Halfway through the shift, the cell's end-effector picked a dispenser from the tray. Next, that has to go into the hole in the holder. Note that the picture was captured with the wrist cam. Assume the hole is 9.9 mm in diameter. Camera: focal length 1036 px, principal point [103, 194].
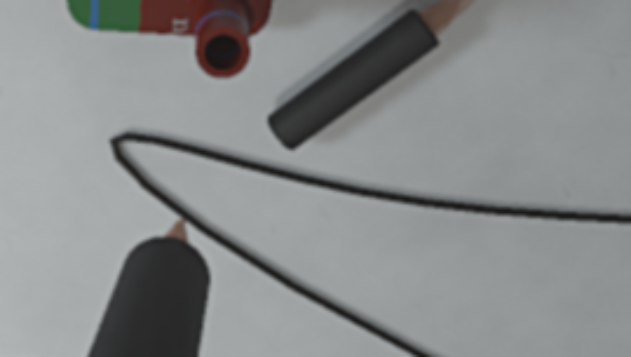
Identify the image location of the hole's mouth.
[222, 52]
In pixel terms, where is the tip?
[180, 223]
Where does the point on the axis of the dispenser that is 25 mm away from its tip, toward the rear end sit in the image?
[166, 273]
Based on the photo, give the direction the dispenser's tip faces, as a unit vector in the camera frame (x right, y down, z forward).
[0.16, -0.30, 0.94]
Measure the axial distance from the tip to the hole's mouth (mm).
85.6
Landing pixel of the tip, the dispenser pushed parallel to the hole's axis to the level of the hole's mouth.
[186, 65]
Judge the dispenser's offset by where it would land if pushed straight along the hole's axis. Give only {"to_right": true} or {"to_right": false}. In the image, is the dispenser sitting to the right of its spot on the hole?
{"to_right": false}
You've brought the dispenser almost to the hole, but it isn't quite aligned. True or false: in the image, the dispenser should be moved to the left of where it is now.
False
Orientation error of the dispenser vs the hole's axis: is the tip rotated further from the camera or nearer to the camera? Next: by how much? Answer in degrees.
10° further
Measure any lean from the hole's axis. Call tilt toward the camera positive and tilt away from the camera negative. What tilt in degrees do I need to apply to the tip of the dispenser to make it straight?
+10°
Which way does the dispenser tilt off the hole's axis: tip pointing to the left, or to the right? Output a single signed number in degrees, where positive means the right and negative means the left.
4
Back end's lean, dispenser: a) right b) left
b
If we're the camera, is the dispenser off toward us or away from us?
away from us
